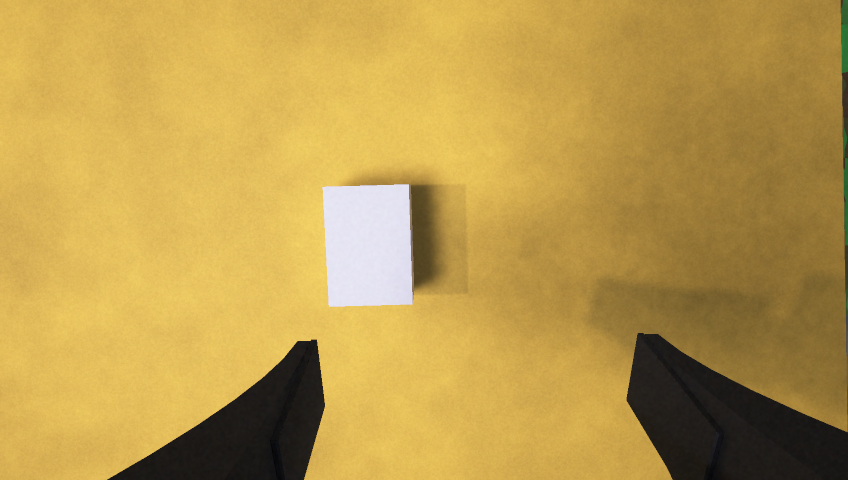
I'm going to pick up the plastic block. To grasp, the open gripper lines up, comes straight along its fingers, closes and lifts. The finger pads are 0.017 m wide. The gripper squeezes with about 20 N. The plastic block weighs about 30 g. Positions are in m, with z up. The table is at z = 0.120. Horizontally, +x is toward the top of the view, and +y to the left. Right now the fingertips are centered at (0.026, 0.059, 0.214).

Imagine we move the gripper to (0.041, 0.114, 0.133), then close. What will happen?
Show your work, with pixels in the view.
Open fingertips: (227, 252) and (399, 248)
Their height above the table: 0.013 m
Way in: a finger hits the plastic block at (400, 284).
Answer: A finger hits the plastic block on the way in.
